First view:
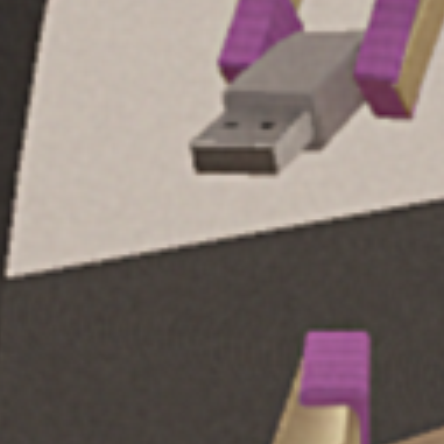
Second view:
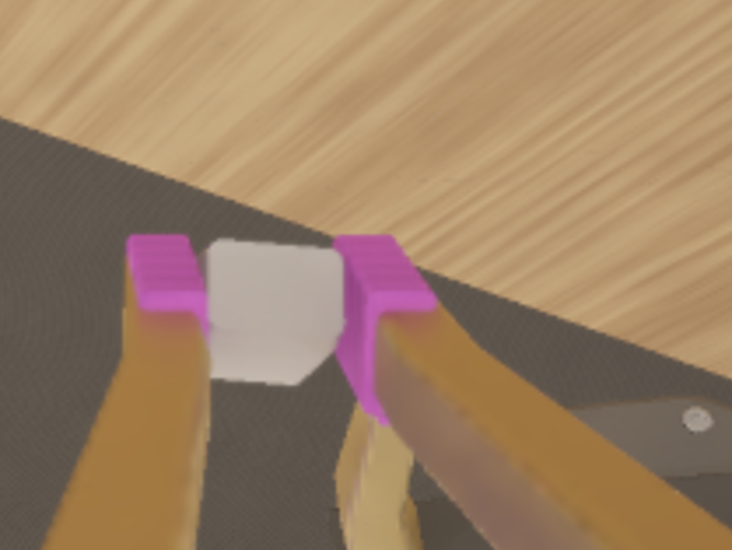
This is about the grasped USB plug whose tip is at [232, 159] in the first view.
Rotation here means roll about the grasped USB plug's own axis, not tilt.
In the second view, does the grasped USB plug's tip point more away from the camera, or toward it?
Away

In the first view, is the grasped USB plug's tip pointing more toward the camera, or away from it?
Toward

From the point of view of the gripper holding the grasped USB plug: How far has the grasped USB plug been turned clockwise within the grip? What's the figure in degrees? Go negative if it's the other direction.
5
